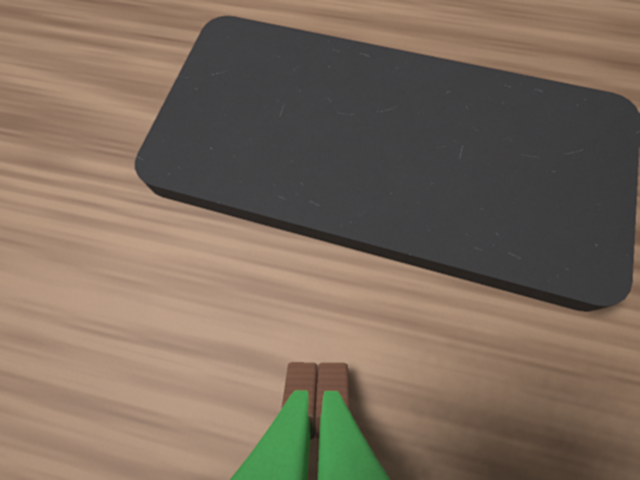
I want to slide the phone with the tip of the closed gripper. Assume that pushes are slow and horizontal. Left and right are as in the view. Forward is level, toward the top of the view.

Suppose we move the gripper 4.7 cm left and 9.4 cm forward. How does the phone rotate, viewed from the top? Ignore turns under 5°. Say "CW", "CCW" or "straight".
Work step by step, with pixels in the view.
The push goes from [318, 373] to [192, 107].
In the view, it goes mostly up.
The center of mass is at [384, 145].
The push's line passes left of the center of mass.
Pushing up, left of the center of mass, turns it clockwise.
Answer: CW

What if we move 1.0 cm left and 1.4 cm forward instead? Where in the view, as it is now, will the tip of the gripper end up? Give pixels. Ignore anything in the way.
[283, 323]
